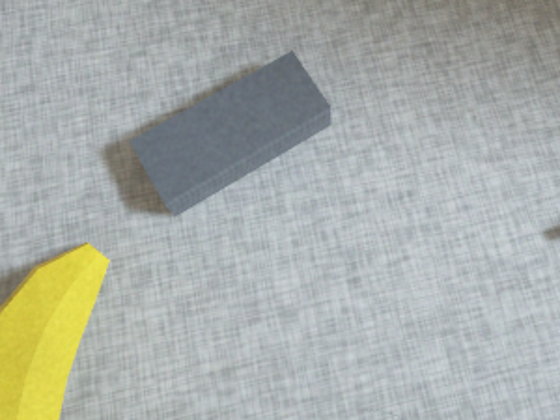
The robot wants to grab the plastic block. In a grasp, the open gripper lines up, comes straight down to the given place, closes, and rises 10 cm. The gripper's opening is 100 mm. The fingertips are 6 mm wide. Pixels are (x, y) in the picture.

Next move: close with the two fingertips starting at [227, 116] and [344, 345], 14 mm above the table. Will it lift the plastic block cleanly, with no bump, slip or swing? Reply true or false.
false
